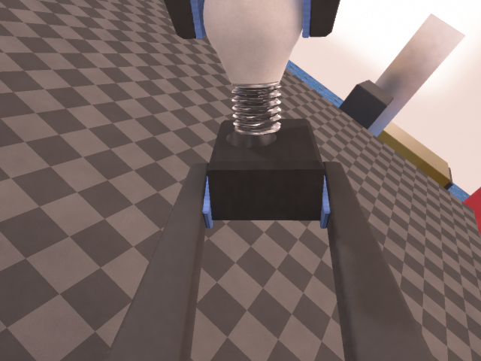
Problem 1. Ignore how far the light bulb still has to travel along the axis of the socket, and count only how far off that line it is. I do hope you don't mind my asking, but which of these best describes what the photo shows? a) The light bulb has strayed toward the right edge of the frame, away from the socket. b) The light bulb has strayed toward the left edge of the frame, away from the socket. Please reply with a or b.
a
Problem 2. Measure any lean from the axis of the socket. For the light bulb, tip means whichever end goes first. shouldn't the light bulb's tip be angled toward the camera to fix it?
no
